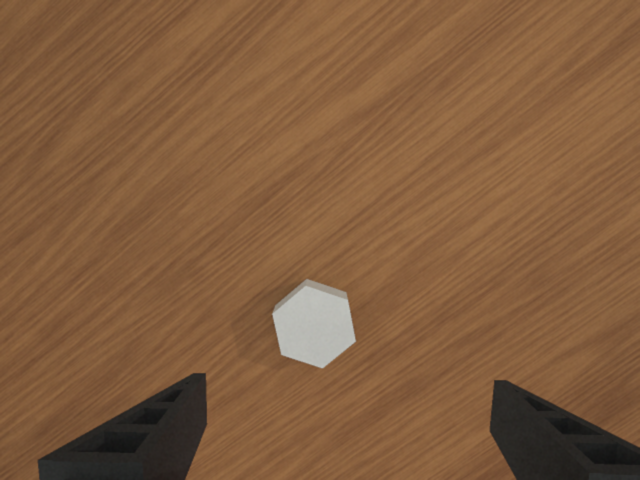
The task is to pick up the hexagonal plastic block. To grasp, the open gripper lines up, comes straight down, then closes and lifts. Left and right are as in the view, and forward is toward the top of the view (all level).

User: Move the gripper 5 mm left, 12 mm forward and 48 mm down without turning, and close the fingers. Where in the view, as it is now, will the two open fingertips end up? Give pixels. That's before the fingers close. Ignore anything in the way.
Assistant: (225, 311) and (436, 316)

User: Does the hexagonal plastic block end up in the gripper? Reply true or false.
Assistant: false

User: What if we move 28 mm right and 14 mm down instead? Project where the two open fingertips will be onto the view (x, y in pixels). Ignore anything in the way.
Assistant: (299, 376) and (556, 382)

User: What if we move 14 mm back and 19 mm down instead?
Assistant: (223, 406) and (467, 412)

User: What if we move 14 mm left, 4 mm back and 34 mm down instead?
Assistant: (196, 360) and (421, 366)

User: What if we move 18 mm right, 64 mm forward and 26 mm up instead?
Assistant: (243, 198) and (639, 207)
